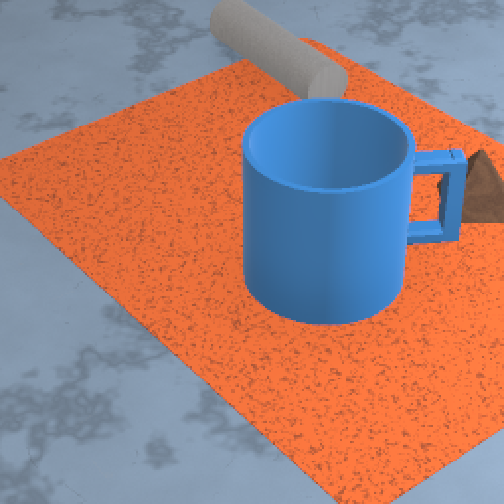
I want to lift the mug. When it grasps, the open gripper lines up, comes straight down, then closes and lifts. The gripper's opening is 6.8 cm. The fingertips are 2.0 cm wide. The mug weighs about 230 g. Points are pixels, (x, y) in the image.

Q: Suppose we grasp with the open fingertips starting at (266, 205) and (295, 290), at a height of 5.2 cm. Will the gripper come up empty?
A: Yes
